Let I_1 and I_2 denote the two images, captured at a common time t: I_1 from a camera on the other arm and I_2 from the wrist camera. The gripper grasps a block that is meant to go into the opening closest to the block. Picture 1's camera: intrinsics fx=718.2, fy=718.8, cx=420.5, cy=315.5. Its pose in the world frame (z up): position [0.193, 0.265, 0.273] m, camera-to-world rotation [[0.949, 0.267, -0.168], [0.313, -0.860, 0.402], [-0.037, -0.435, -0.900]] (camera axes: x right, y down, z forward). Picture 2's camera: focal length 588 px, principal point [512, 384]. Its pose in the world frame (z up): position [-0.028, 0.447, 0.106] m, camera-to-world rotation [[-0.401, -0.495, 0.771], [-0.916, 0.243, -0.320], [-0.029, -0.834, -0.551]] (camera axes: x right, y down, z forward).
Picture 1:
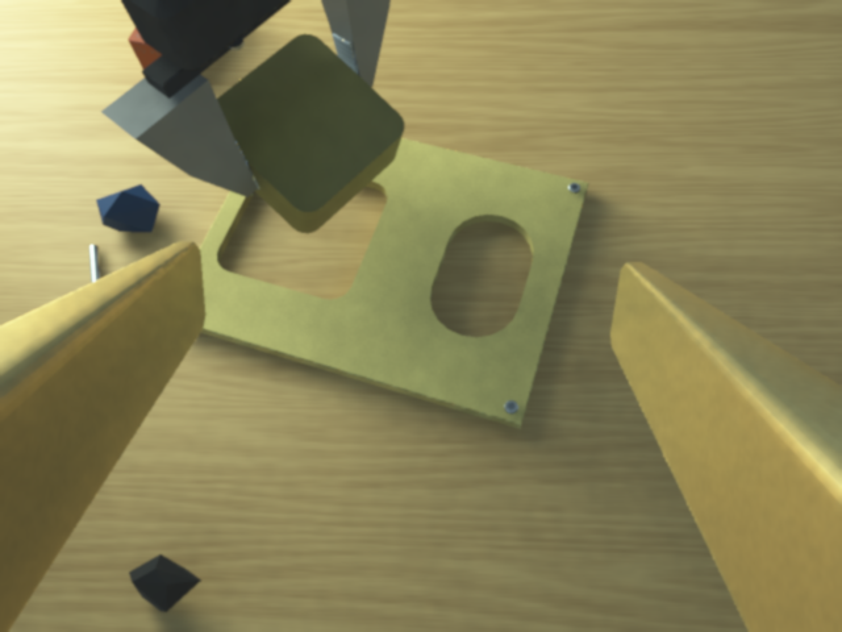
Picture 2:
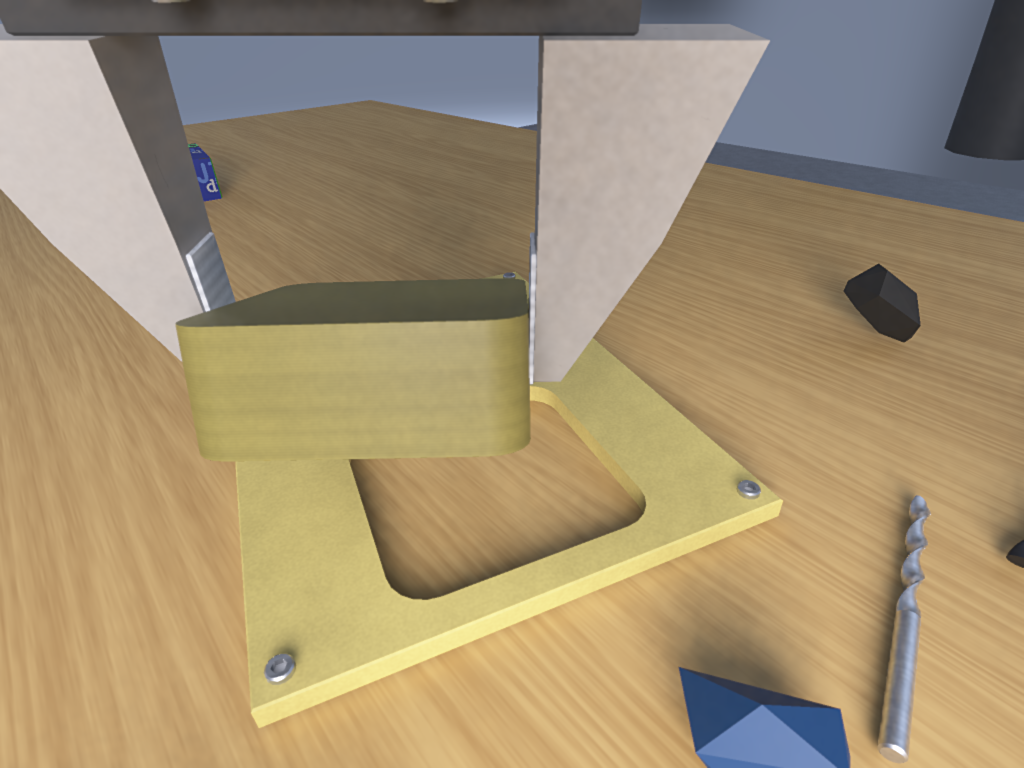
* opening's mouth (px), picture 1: [303, 225]
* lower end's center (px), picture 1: [306, 147]
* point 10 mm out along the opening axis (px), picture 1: [299, 212]
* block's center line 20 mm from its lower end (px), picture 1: [307, 123]
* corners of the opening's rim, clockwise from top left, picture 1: [267, 154], [393, 186], [343, 304], [209, 266]
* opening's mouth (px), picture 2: [486, 470]
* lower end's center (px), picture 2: [392, 403]
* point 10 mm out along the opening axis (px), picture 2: [484, 439]
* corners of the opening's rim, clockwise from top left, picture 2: [340, 434], [542, 380], [662, 513], [396, 613]
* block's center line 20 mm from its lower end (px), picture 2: [384, 310]
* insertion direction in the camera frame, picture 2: [0.03, 0.83, 0.55]
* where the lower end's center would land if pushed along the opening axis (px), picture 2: [408, 499]
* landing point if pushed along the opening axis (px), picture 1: [317, 187]

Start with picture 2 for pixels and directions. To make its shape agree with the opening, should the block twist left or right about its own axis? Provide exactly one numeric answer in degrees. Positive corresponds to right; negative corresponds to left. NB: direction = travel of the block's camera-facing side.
24

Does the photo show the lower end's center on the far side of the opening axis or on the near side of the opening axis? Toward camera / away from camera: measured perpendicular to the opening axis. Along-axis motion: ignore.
near side

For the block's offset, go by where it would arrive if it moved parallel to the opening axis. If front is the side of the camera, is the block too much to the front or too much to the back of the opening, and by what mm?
Too much to the front, 7 mm.

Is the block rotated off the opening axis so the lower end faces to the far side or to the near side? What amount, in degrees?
near side, 17°

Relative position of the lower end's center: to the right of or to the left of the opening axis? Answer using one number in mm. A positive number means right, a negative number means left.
-20

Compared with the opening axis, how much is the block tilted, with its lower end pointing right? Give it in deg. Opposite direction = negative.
-3

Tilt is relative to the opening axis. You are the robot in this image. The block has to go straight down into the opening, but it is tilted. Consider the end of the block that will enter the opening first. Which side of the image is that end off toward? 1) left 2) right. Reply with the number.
1
